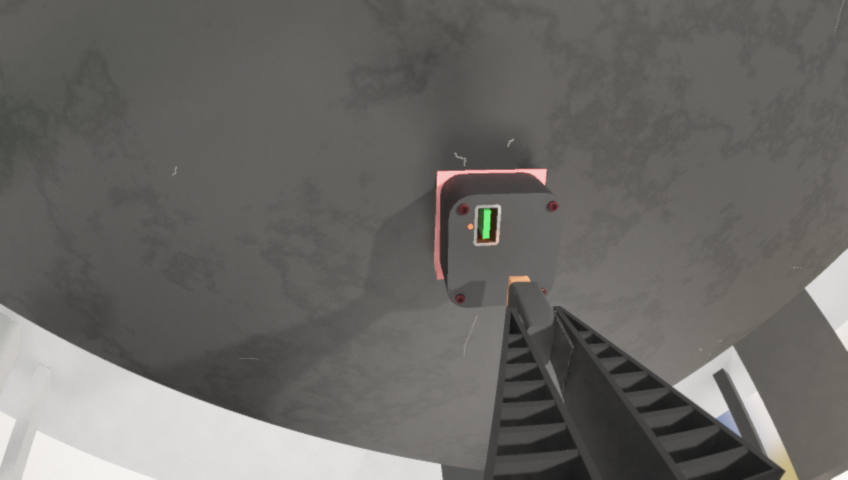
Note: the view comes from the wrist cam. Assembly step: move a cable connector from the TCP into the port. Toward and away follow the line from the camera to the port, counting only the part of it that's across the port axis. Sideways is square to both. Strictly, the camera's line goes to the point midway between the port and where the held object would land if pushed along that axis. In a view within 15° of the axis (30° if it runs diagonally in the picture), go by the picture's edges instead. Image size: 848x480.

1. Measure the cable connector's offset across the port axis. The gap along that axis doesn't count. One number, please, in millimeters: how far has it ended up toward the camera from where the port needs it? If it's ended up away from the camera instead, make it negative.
-24.1 mm
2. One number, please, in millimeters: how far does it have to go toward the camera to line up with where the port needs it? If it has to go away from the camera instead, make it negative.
+24.1 mm
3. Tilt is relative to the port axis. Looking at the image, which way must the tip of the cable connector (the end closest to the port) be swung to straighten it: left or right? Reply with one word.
left
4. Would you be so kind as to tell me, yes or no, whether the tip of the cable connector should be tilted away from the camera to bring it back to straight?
No
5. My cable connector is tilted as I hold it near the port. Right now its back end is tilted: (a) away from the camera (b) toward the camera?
b
